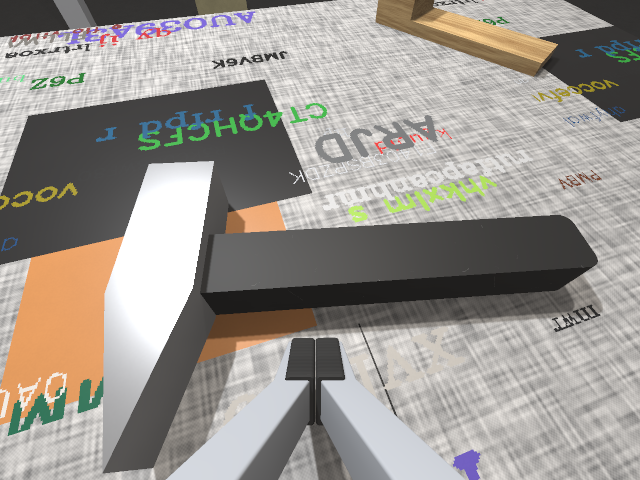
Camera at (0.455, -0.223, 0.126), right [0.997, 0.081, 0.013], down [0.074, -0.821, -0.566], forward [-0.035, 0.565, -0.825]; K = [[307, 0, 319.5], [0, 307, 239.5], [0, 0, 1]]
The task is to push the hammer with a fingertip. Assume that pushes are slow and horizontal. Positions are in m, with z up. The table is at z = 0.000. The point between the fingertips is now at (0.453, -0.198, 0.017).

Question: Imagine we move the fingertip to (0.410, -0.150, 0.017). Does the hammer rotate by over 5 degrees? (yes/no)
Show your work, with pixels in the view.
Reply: The push goes from (315, 357) to (225, 234).
In the view, it goes mostly up.
The center of mass is at (194, 264). Projected to the push's height, it's at (191, 261).
The push's line passes right of the center of mass.
Pushing up, right of the center of mass, turns it counterclockwise.
Answer: yes

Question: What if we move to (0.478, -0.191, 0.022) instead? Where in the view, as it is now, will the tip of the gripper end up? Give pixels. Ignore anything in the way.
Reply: (389, 339)

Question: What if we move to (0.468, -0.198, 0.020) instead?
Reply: (361, 359)
